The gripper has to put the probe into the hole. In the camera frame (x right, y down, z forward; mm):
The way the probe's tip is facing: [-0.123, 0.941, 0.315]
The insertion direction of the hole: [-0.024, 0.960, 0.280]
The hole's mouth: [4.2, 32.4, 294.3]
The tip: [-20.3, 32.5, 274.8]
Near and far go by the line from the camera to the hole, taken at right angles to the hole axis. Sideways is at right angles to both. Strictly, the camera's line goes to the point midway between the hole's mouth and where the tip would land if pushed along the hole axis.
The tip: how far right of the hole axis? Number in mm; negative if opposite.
-25.0
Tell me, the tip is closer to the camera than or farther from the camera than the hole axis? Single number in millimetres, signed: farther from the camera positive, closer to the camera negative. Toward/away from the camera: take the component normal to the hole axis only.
-18.3
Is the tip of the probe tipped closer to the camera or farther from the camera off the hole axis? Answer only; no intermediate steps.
farther
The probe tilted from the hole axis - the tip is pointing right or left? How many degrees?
5.6 degrees left
